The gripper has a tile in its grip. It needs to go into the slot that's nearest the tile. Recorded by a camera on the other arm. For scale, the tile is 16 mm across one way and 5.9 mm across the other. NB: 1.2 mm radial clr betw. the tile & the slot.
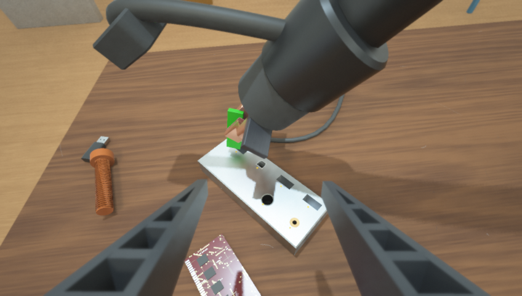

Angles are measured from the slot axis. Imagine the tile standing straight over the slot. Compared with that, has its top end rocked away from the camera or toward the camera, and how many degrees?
Away from the camera, 8 degrees.

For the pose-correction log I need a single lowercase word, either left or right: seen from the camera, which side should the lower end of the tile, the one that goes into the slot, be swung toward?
right

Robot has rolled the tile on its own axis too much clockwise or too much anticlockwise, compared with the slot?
anticlockwise

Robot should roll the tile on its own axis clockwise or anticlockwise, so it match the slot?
clockwise

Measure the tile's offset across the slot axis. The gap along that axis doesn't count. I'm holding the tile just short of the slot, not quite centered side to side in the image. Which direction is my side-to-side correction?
Rightward.

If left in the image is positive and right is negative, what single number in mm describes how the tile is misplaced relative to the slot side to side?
+7 mm

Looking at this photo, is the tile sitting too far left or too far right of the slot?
It's sitting too far left.
